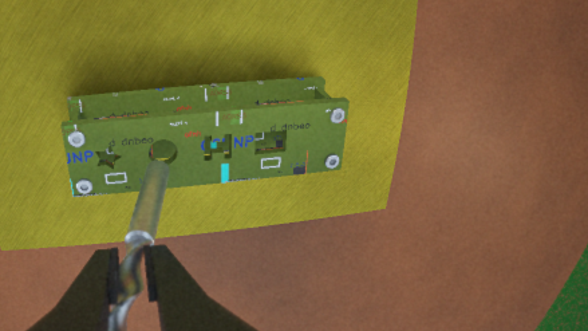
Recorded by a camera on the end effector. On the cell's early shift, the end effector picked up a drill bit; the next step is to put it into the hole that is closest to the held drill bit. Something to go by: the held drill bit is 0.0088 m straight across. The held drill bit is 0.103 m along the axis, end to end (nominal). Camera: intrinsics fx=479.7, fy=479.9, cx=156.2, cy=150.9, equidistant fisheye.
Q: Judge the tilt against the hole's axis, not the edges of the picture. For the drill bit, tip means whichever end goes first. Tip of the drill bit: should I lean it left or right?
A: Left.
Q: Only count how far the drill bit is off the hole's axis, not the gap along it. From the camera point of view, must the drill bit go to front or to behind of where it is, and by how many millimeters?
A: To front, 1.3 mm
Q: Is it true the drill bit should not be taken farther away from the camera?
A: Yes
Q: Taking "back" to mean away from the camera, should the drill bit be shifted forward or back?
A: forward
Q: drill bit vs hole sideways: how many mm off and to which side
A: 3.0 mm, left
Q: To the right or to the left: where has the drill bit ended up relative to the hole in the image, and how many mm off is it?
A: To the left, 3.0 mm
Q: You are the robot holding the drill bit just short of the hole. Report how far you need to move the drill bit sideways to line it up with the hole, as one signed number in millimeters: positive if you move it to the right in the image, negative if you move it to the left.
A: +3.0 mm
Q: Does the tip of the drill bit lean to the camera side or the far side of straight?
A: It leans to the far side, by 3°.
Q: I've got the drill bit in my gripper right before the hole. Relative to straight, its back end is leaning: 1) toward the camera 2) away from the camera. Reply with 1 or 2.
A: 1
